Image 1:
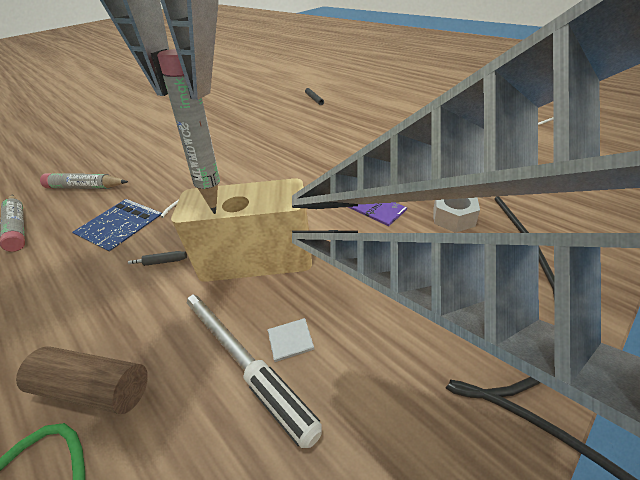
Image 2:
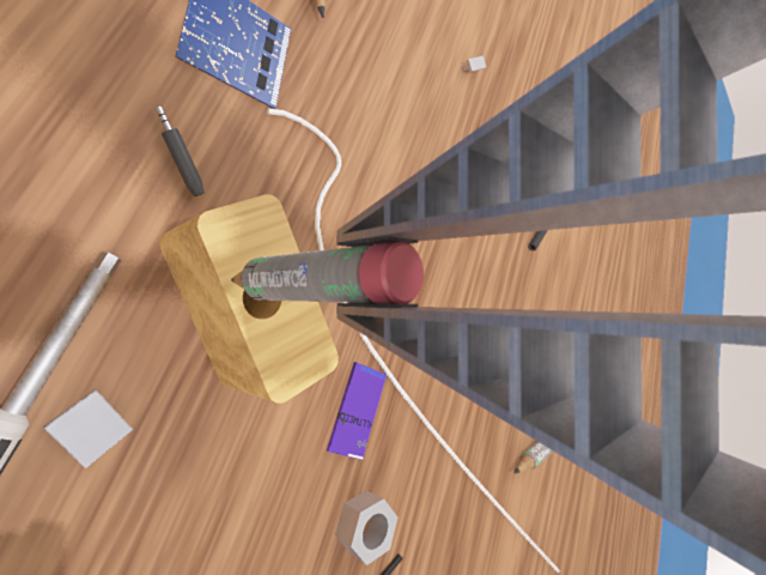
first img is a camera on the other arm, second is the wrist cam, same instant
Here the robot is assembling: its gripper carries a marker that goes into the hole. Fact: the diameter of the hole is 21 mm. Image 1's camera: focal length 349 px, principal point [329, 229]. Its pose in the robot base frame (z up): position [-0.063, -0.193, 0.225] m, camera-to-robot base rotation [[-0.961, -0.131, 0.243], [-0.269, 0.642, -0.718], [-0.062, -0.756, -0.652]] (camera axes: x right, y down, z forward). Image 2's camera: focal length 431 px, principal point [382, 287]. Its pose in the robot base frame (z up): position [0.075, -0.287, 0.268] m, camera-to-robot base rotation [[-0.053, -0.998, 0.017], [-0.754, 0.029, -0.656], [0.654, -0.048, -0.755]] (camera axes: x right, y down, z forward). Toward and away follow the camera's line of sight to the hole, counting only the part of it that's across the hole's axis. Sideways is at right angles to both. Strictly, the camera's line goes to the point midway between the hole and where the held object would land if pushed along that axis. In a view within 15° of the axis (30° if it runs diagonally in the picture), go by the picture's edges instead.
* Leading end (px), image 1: [214, 213]
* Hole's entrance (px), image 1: [235, 204]
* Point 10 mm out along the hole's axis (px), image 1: [232, 193]
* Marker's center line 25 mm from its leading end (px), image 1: [207, 184]
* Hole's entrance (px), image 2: [262, 298]
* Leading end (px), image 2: [232, 279]
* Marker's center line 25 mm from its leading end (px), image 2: [259, 278]
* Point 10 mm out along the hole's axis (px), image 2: [271, 297]
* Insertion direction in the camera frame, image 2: [-0.65, 0.05, 0.75]
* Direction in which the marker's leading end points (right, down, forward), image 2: [-0.70, 0.01, 0.71]
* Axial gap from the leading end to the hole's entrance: 1 mm
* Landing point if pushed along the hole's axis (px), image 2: [231, 280]
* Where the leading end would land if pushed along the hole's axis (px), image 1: [215, 214]

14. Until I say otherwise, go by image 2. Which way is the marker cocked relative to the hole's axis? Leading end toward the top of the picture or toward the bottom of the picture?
Up

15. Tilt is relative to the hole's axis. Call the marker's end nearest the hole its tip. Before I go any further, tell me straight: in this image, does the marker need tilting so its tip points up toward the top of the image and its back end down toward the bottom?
No

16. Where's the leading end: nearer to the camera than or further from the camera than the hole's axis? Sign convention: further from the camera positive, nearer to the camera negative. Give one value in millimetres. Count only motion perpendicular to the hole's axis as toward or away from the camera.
-15

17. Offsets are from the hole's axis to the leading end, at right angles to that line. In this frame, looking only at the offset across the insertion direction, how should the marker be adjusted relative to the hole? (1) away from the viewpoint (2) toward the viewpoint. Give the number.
1

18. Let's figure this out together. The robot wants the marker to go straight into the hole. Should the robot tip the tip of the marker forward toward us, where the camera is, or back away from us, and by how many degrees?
Back away from us, 4 degrees.

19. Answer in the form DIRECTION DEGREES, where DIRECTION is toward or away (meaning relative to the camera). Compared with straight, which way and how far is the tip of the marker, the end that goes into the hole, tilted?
toward 4
